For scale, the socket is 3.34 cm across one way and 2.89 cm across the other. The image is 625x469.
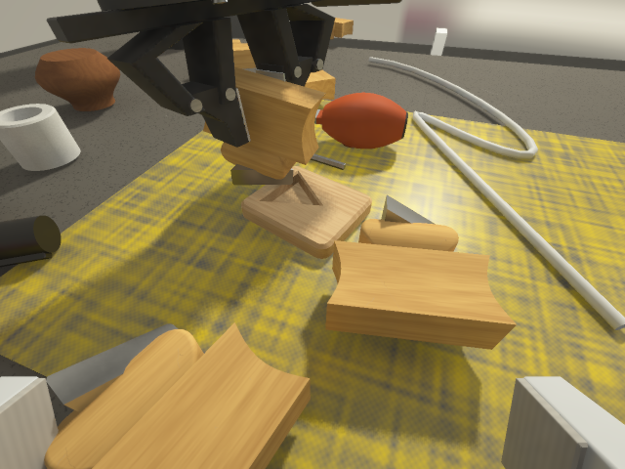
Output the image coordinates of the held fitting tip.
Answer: [262, 174]
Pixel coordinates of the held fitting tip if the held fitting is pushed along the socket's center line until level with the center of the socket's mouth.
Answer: [263, 178]
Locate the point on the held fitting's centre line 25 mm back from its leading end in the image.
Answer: [261, 135]
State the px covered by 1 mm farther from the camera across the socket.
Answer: 1.1
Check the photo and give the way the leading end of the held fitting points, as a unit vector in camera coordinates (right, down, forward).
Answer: [-0.11, 0.65, 0.75]
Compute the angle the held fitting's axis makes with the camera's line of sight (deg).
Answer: 52
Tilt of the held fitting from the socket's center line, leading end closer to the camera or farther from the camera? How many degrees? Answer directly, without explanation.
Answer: 5° farther
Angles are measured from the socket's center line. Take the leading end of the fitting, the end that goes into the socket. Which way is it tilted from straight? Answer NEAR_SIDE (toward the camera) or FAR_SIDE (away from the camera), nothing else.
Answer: FAR_SIDE
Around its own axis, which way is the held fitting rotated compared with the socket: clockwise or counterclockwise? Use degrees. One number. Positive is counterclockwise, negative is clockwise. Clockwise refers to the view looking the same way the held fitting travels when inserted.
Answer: 15
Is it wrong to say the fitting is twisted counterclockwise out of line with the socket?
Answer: No
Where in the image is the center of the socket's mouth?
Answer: [292, 191]
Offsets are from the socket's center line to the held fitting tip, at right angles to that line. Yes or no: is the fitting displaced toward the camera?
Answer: No
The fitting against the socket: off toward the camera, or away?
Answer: away
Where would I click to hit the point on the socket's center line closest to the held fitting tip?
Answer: [292, 187]
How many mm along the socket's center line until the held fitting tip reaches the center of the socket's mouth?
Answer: 3 mm
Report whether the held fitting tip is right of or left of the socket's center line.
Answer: left
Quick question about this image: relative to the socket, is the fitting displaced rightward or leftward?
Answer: It's displaced leftward.
